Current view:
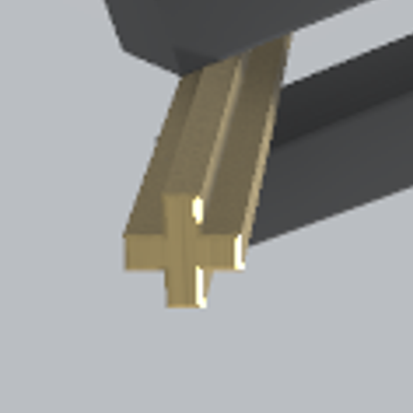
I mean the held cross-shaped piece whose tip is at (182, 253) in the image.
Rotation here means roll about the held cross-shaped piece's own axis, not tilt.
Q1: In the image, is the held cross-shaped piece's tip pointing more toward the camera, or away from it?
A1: toward
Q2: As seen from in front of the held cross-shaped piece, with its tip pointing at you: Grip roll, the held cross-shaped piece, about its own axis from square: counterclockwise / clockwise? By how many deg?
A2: 18 deg clockwise
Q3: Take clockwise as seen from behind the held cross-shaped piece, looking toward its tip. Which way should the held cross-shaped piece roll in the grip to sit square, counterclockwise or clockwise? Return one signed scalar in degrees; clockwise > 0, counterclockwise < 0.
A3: 18
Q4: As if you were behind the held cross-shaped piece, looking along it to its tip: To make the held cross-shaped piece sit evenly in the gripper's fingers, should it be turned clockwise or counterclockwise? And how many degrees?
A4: 18 deg clockwise
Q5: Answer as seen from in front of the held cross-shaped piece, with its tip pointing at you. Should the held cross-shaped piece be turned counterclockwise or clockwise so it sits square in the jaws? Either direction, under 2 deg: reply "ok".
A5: counterclockwise
